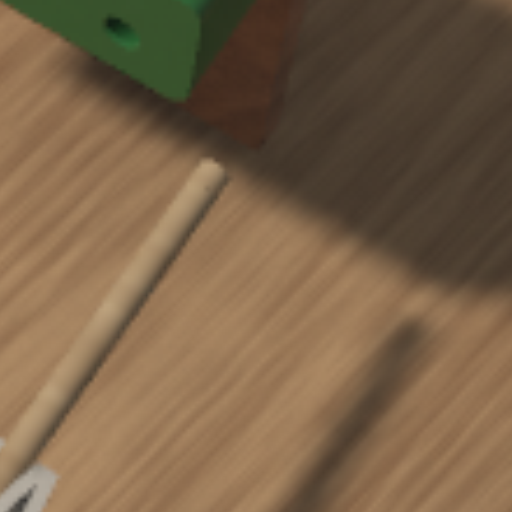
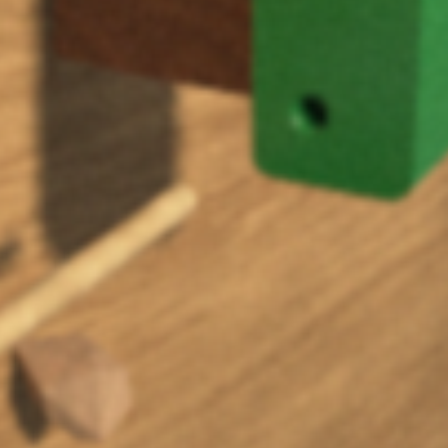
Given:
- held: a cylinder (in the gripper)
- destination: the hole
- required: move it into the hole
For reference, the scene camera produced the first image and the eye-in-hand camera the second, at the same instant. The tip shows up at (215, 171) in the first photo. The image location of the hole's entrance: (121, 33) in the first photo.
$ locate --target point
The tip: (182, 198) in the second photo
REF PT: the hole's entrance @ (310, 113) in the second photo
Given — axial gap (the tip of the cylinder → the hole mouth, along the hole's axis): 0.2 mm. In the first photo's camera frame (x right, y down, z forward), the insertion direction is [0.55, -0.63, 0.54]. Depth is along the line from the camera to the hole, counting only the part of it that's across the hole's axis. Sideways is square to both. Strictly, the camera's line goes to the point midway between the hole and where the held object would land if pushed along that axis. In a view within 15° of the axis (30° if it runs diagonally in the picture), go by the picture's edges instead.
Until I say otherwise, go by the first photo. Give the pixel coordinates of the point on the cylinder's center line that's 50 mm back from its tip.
(7, 469)
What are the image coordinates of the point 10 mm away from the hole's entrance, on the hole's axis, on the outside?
(79, 91)
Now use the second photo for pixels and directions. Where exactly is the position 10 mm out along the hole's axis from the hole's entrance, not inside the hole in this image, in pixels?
(274, 140)
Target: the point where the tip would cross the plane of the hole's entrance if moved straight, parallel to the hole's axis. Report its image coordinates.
(183, 197)
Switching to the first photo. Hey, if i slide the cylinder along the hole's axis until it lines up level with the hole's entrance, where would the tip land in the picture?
(216, 170)
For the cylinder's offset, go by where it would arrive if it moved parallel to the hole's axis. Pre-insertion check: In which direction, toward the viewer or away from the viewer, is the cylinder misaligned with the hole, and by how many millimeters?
Away from the viewer, 14.4 mm
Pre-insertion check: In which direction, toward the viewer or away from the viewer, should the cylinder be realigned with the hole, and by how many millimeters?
Toward the viewer, 14.4 mm
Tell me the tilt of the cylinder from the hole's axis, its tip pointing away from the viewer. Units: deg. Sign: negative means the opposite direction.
1
